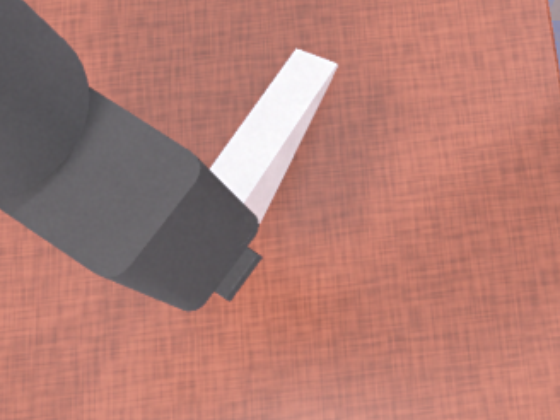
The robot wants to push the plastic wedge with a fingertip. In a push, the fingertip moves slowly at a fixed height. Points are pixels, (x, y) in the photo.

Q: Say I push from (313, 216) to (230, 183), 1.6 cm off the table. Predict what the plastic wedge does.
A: It slides, and turns clockwise by about 25° (seen from above).
